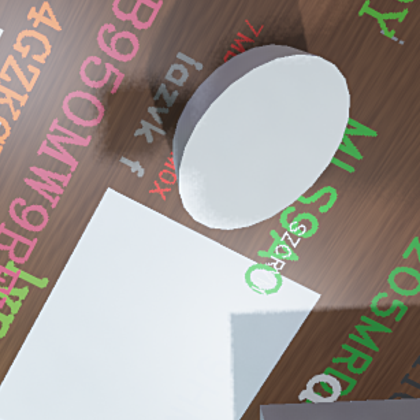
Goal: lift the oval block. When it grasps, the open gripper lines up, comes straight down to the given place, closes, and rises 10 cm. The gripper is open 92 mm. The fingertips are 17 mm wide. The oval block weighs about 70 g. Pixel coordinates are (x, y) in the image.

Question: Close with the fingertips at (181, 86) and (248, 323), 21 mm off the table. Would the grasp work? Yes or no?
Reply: No
